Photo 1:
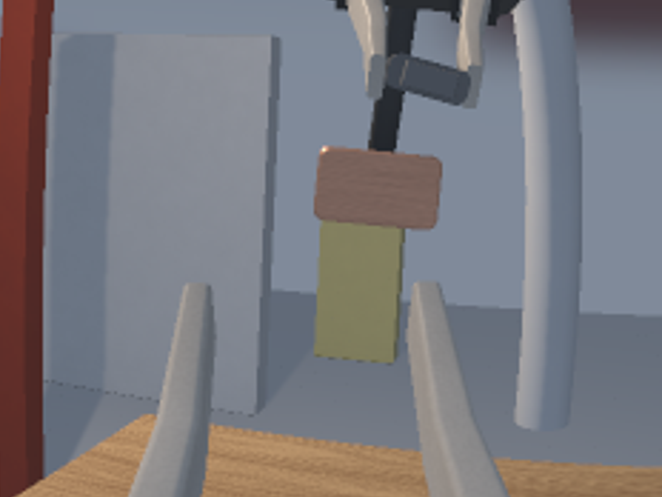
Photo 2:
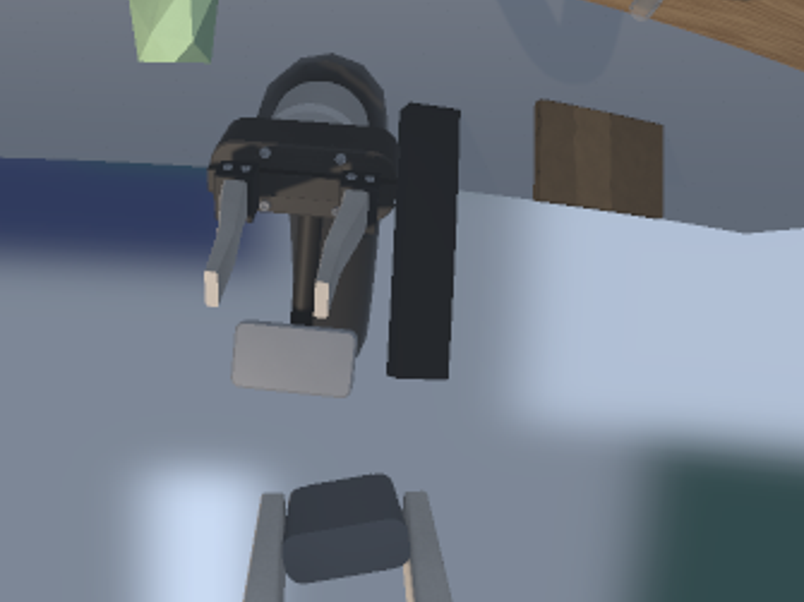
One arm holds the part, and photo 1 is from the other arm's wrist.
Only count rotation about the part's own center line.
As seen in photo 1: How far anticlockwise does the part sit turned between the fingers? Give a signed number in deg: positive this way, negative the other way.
-10
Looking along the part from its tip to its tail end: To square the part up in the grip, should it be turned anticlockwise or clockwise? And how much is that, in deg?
anticlockwise, 10°
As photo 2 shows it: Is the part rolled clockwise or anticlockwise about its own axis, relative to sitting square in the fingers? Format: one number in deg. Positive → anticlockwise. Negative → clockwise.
10
